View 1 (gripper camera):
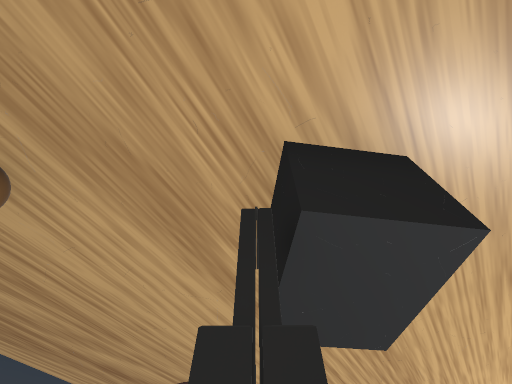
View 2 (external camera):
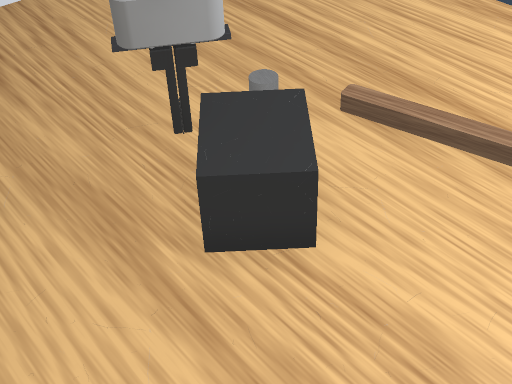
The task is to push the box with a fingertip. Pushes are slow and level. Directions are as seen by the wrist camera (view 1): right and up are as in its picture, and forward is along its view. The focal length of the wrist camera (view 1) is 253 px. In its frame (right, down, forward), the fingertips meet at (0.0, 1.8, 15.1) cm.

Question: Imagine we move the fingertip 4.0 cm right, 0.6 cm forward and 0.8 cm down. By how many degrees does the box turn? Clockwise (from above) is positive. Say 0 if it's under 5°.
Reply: 12

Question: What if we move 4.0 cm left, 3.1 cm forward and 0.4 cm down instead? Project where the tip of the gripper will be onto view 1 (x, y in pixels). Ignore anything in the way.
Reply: (200, 222)

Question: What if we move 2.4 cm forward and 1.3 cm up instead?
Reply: (256, 199)

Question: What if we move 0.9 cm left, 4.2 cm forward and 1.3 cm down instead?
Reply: (244, 232)

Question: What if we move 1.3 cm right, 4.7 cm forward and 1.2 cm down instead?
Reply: (273, 229)

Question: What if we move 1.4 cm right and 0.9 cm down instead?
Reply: (279, 236)

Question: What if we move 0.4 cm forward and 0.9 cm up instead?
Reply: (256, 206)

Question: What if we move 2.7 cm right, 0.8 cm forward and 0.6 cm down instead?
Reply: (299, 229)
